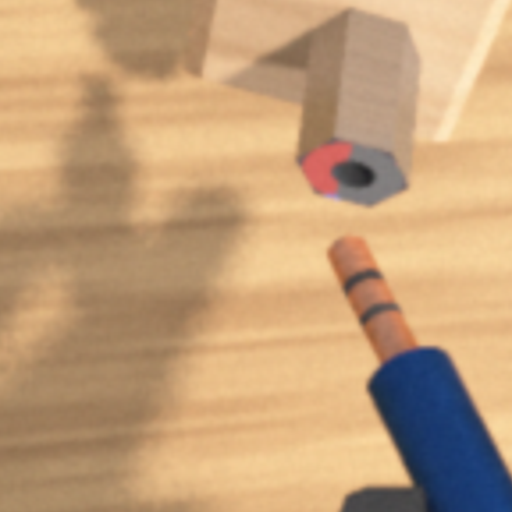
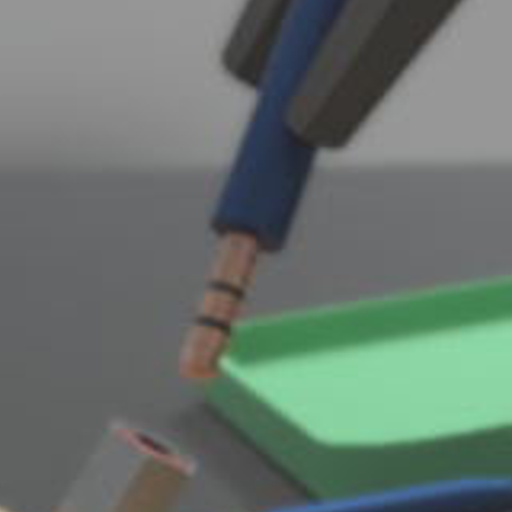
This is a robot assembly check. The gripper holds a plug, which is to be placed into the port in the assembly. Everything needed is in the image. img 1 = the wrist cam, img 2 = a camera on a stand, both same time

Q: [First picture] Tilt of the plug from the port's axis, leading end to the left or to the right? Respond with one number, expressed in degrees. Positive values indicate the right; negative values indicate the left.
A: -26
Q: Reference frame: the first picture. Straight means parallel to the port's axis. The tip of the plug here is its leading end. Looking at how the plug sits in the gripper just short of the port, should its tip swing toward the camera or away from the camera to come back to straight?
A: Its tip should swing 8° toward the camera.
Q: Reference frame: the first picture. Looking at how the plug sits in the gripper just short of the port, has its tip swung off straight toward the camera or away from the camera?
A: Its tip has swung 8° away from the camera.
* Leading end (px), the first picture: (344, 245)
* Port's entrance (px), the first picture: (353, 174)
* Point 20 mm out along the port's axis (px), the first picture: (330, 377)
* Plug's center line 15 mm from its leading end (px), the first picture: (414, 384)
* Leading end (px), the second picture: (195, 375)
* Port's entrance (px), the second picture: (153, 445)
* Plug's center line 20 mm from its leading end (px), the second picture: (267, 179)
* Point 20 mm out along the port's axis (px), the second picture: (269, 256)
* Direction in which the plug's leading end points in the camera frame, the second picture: [-0.25, 0.88, -0.41]
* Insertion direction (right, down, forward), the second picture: [-0.52, 0.85, -0.02]
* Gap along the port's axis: 7.4 mm
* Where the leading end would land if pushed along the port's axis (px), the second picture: (152, 445)
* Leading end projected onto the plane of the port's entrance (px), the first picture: (352, 173)
